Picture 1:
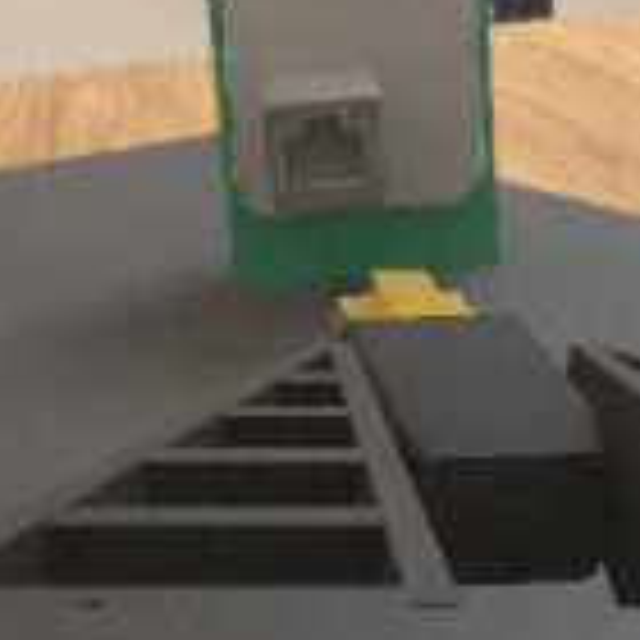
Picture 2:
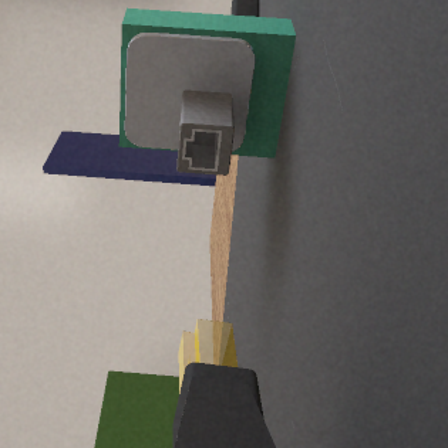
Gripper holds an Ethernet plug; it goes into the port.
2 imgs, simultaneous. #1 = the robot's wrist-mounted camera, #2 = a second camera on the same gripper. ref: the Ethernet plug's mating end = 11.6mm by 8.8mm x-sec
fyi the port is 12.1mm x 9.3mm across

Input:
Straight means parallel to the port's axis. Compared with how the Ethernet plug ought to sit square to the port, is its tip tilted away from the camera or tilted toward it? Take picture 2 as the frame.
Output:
Away from the camera
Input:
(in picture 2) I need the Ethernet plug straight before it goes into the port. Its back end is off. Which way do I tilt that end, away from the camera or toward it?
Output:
Away from the camera.
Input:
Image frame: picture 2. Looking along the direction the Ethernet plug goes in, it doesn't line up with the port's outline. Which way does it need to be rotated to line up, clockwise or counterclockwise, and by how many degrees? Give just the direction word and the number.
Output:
counterclockwise 5.2
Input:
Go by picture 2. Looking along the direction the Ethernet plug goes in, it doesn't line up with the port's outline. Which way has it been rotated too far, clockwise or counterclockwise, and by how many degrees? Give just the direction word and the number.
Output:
clockwise 5.2
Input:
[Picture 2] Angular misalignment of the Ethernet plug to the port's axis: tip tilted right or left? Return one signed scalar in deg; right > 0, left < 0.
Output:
-2.7
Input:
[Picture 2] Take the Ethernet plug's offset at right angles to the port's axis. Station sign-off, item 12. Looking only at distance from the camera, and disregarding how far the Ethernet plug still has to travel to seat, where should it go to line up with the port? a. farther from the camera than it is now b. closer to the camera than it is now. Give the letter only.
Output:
a
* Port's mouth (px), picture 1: [325, 156]
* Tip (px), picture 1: [397, 327]
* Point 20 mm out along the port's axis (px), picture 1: [331, 184]
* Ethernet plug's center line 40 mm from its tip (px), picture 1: [496, 496]
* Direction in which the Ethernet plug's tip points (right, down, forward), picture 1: [-0.10, -0.36, 0.93]
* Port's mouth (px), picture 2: [205, 150]
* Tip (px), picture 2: [209, 344]
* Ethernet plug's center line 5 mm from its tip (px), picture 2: [210, 361]
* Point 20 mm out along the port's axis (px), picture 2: [204, 184]
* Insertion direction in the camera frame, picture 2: [0.07, -0.57, 0.82]
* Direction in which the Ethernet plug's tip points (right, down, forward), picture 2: [0.03, -0.49, 0.87]
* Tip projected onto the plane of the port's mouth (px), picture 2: [208, 140]
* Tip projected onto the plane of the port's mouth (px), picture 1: [349, 158]
